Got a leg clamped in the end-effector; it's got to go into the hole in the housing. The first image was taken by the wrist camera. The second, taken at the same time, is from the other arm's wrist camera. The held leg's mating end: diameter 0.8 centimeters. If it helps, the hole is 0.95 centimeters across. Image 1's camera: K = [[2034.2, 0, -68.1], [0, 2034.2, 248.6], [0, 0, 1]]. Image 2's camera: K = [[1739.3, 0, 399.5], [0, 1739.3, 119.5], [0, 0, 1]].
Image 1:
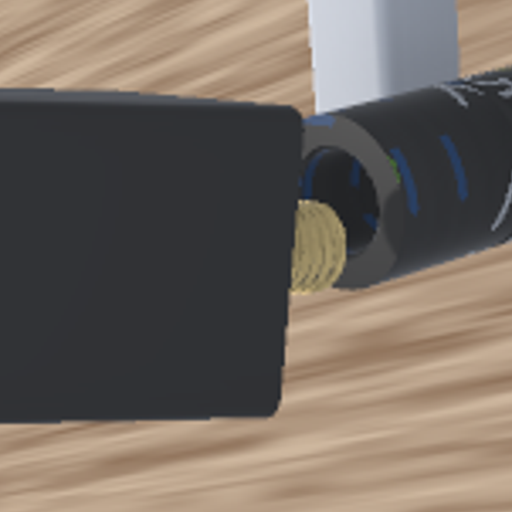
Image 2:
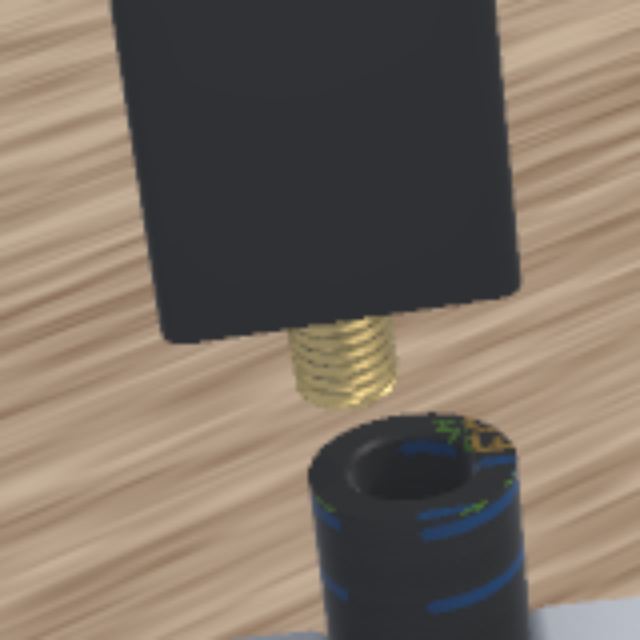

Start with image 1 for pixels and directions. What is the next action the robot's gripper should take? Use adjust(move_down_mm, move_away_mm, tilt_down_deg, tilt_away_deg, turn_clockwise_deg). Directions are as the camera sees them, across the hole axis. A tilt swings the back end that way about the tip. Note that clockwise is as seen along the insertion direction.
adjust(-3.2, 3.3, 12, 5, 0)
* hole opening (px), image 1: (335, 202)
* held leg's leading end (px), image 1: (314, 247)
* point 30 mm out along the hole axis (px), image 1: (67, 278)
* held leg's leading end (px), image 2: (347, 378)
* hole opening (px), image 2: (412, 464)
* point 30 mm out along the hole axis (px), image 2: (374, 88)
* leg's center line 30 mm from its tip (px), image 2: (303, 29)
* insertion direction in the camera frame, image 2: [0.09, 0.94, 0.32]
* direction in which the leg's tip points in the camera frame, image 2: [0.08, 0.85, 0.52]
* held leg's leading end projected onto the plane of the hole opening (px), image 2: (356, 458)
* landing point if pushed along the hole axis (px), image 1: (372, 230)
